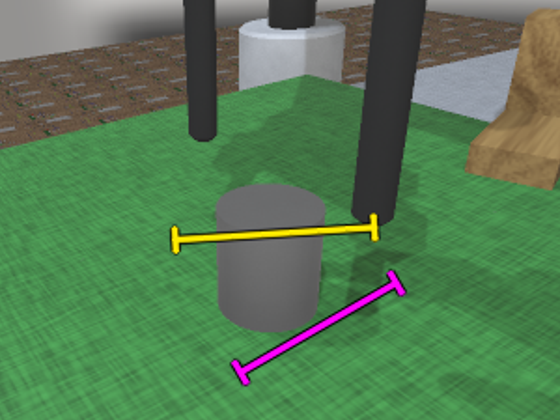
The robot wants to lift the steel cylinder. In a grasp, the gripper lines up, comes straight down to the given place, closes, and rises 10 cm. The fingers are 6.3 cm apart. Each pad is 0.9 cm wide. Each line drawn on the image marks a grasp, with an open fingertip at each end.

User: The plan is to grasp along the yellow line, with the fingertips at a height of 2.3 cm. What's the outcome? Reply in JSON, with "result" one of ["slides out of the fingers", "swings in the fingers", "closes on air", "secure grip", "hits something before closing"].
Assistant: {"result": "secure grip"}
